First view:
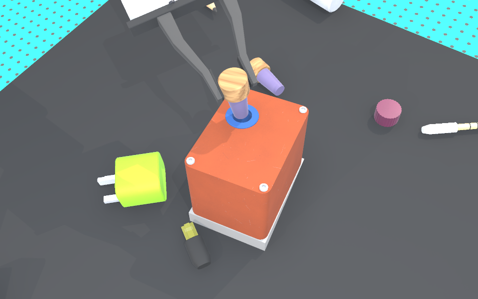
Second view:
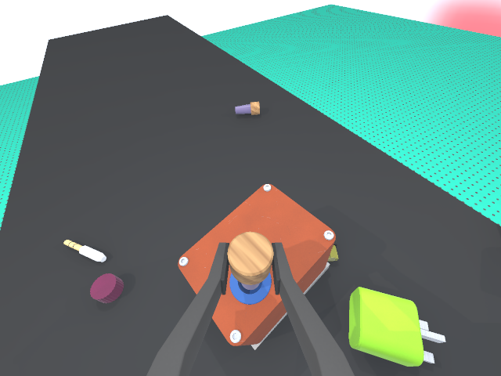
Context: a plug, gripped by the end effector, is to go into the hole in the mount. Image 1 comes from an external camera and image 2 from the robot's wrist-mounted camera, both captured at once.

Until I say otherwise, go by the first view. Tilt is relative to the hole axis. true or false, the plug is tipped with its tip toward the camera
false
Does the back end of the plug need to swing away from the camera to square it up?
Yes
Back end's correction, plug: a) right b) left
a
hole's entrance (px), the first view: (242, 115)
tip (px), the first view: (241, 112)
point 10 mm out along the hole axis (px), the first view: (242, 107)
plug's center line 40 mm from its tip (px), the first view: (233, 83)
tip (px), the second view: (250, 279)
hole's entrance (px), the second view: (250, 280)
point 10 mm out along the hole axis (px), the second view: (247, 276)
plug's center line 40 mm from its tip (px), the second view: (250, 256)
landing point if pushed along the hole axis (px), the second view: (251, 280)
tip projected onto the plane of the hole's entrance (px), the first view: (241, 115)
